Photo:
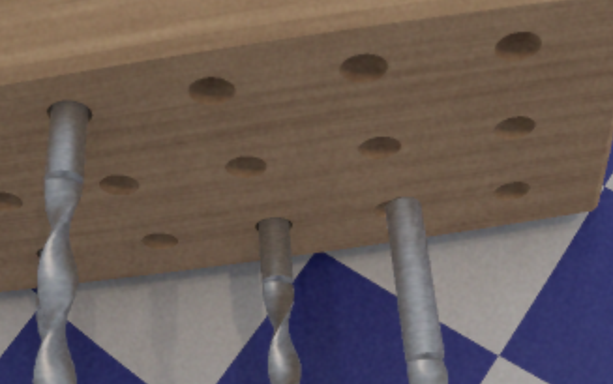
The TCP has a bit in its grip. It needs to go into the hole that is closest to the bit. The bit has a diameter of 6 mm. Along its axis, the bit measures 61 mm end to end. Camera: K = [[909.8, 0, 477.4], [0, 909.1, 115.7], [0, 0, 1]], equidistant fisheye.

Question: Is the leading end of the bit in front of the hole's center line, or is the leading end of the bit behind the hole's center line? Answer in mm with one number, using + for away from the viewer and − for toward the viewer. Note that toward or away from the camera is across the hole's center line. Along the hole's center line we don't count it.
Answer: +1.4
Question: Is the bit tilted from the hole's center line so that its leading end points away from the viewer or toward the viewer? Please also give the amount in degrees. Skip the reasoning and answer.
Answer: 0°
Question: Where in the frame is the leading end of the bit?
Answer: (402, 203)
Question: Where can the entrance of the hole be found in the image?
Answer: (379, 147)
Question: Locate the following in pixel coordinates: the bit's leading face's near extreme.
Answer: (401, 196)
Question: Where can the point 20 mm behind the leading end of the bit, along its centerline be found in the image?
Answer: (418, 316)
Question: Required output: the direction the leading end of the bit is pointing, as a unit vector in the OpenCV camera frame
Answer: [-0.16, -0.83, 0.53]
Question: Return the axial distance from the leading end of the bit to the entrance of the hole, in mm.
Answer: 10.3
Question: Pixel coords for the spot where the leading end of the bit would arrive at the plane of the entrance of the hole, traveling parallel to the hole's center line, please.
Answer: (395, 150)
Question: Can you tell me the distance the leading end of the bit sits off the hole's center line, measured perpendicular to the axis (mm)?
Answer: 2.9
